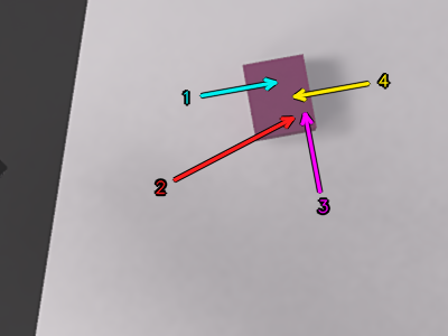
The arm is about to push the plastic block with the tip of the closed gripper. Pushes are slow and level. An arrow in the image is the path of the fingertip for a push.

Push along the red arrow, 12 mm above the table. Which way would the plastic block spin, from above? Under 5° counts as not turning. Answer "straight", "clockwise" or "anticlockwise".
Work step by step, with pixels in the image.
The push goes from [175, 179] to [292, 118].
In the image, it goes mostly right.
The center of mass is at [279, 98].
The push's line passes below the center of mass.
Pushing right, below the center of mass, turns it counterclockwise.
Answer: anticlockwise
